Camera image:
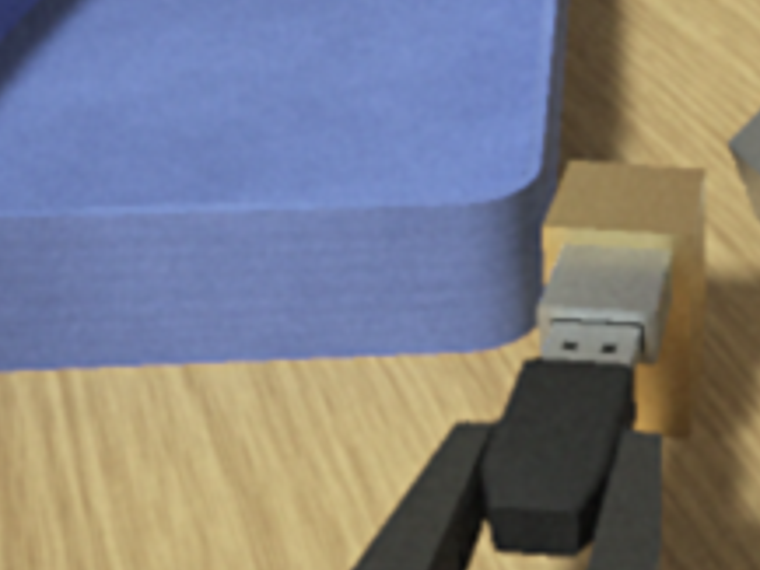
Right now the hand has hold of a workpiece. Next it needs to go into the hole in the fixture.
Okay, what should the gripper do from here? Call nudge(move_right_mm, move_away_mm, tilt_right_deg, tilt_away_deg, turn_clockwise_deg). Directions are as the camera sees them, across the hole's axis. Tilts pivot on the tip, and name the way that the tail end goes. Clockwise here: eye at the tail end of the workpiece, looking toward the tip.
nudge(0.0, 0.1, 0, 0, 0)

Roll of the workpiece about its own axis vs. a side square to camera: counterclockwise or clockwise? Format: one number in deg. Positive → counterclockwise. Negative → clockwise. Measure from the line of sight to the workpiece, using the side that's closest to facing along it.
+16

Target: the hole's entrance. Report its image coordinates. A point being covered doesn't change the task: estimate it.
[597, 335]

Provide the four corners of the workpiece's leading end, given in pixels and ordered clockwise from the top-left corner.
[553, 319], [641, 325], [641, 352], [555, 346]

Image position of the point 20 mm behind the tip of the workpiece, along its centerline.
[567, 430]

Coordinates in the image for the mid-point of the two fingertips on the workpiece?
[563, 447]

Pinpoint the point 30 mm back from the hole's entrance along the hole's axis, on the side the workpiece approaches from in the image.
[551, 484]

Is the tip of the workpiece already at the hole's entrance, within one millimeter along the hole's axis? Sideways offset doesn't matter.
Yes

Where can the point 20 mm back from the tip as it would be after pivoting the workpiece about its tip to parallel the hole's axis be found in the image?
[568, 430]

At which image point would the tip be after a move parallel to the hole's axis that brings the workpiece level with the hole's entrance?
[598, 335]
